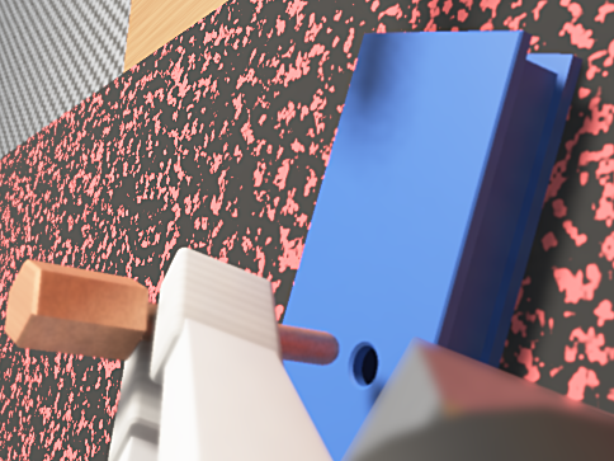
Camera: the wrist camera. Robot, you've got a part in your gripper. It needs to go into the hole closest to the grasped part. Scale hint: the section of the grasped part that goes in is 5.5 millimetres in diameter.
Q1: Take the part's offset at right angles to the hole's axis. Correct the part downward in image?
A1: Yes
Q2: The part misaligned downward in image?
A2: No
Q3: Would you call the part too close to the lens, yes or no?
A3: Yes
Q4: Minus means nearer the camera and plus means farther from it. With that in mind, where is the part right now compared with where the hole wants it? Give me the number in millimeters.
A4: -2.3 mm
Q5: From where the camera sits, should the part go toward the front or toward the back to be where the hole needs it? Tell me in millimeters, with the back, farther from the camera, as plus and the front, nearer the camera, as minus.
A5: +2.3 mm
